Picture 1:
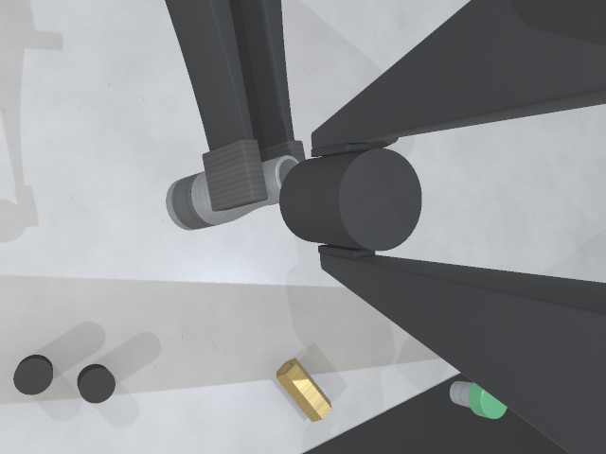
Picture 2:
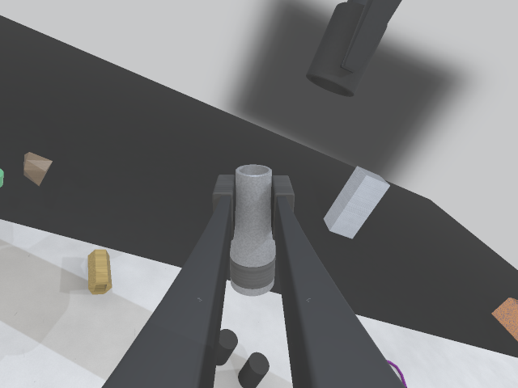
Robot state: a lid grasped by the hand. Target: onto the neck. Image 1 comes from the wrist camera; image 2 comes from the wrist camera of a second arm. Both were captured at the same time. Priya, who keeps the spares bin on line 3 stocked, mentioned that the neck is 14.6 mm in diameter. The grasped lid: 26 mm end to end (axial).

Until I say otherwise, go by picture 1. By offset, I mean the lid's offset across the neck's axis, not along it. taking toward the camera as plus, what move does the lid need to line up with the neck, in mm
-31 mm
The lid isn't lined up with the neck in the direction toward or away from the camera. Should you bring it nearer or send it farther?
Farther
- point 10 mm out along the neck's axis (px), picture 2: (254,145)
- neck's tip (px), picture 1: (291,177)
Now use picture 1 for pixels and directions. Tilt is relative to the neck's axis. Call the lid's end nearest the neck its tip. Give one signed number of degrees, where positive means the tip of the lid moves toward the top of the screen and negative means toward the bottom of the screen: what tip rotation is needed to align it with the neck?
-5
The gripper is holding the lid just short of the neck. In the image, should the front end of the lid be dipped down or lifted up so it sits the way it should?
down
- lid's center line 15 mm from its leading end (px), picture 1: (350,200)
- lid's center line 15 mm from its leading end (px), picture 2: (346,48)
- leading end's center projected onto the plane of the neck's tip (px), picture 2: (321,162)
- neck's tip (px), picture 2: (253,169)
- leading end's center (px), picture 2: (329,86)
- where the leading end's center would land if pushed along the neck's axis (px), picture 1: (230,219)
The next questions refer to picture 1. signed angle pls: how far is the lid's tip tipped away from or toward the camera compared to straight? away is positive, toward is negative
+23°
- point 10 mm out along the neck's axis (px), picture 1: (315,170)
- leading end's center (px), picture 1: (316,200)
